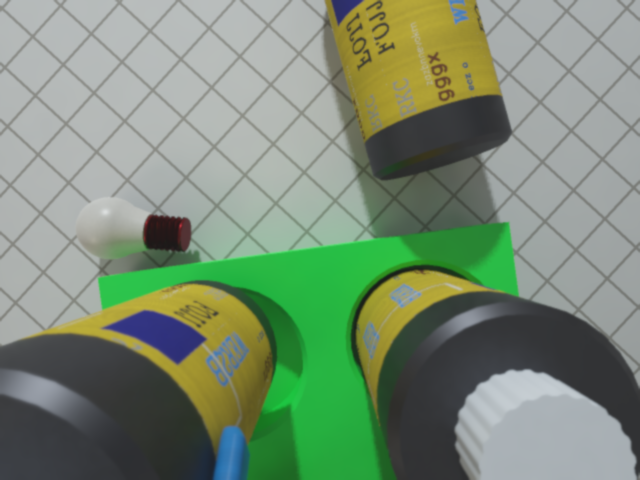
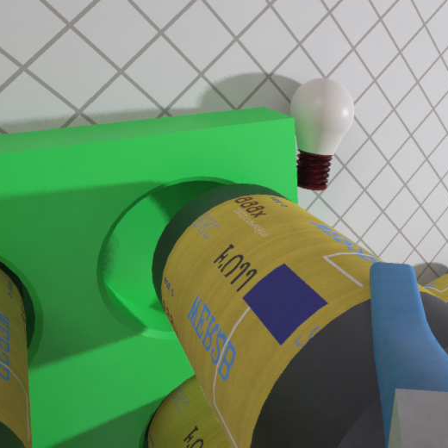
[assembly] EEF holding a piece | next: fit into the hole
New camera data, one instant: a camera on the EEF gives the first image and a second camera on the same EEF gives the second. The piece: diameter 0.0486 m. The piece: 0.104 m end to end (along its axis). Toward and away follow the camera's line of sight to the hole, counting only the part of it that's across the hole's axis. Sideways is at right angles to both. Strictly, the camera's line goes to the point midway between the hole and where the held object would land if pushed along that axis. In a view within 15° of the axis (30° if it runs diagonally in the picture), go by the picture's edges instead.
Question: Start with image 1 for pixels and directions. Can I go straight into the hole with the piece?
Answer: No. Move the piece 5.2 mm right and 7.9 mm down in the image. Then slide it straight in.
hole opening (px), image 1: (228, 365)
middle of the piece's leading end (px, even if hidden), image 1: (204, 352)
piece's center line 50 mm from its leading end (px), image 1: (135, 419)
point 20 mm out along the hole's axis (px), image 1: (214, 384)
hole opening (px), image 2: (196, 261)
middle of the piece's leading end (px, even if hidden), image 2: (233, 256)
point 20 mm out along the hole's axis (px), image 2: (217, 288)
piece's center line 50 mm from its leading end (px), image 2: (311, 341)
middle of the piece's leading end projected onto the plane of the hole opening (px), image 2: (220, 242)
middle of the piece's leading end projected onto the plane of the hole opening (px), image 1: (213, 343)
